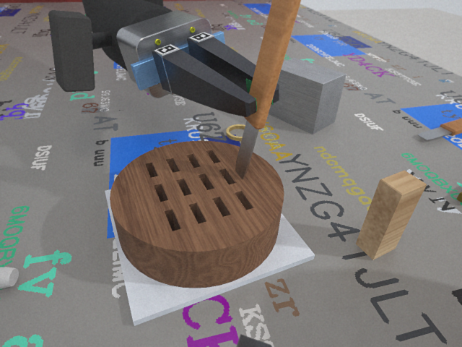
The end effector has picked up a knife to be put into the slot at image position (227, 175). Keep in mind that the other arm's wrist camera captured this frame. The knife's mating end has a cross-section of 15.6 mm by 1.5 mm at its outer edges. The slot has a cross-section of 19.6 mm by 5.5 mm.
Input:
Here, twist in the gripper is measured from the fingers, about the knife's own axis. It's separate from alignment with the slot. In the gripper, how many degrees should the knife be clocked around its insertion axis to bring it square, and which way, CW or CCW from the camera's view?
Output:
11° CCW
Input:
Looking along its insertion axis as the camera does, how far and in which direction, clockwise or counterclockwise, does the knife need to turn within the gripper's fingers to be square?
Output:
It needs to turn 11° counterclockwise in the fingers.
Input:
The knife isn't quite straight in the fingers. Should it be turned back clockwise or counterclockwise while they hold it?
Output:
It should be turned back counterclockwise, 11 degrees.
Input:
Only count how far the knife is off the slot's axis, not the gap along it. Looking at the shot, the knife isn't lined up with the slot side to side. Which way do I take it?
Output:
Left
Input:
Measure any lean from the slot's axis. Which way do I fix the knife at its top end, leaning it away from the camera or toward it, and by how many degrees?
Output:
Toward the camera, 5°
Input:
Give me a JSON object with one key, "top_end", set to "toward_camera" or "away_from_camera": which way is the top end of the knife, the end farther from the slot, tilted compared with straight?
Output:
{"top_end": "away_from_camera"}
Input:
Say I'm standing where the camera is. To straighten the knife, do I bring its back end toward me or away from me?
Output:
Toward
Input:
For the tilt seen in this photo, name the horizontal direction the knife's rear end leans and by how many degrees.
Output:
Right, 10°
